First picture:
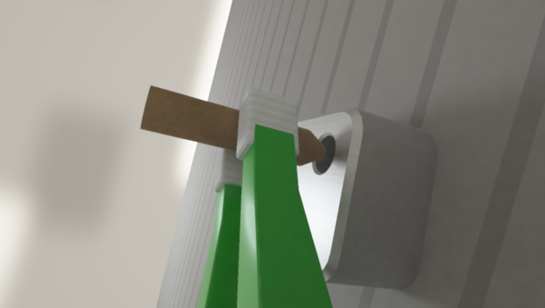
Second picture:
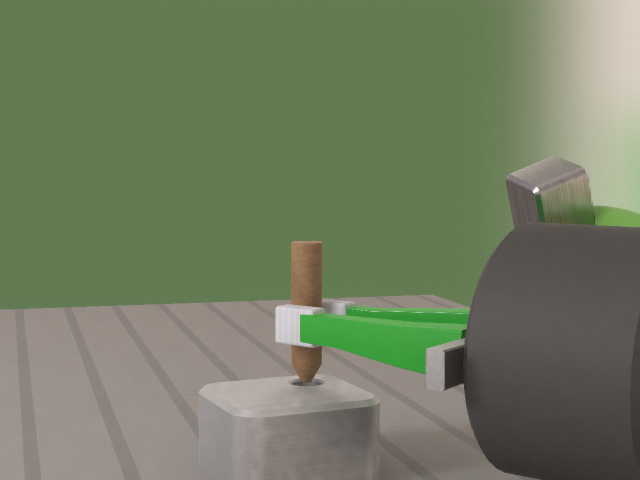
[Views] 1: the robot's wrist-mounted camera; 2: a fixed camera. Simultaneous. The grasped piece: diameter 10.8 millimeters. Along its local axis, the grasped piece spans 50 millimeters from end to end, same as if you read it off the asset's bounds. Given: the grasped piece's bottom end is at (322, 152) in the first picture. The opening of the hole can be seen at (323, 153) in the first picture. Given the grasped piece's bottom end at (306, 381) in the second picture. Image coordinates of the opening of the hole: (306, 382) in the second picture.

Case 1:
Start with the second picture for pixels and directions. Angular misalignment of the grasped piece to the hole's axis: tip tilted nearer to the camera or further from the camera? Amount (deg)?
0°
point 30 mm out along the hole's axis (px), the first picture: (224, 128)
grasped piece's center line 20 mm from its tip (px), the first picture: (259, 136)
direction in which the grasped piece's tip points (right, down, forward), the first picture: [0.91, 0.22, 0.34]
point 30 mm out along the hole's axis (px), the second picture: (306, 297)
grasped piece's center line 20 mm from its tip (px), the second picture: (306, 325)
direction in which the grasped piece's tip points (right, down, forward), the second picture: [0.00, 1.00, 0.08]
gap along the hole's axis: 0.1 mm
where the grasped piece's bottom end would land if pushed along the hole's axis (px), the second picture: (306, 382)
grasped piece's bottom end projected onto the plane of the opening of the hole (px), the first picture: (323, 152)
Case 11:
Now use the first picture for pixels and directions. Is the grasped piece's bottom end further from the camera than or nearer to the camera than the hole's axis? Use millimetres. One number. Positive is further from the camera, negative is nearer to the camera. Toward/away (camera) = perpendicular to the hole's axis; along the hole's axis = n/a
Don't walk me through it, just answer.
0.0
